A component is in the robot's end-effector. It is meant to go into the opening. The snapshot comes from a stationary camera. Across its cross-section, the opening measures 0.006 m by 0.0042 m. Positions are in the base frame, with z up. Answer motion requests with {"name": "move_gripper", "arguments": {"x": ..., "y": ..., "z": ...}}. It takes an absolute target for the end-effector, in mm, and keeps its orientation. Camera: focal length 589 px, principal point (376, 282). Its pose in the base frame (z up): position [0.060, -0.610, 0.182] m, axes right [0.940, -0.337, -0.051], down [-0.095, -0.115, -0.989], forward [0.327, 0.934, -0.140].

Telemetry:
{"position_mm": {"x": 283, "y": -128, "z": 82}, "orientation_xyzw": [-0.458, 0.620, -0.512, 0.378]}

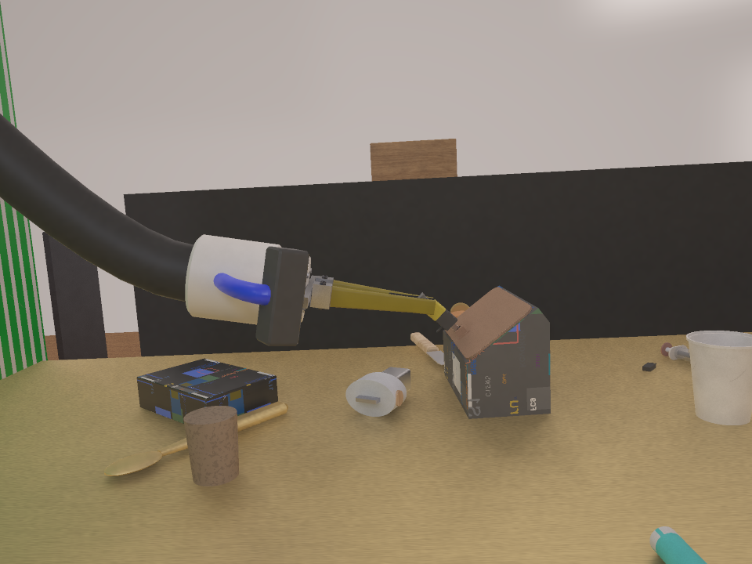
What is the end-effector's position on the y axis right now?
-128 mm
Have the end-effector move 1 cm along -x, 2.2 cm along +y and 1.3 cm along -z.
{"name": "move_gripper", "arguments": {"x": 273, "y": -106, "z": 69}}
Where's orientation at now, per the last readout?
[-0.458, 0.620, -0.512, 0.378]
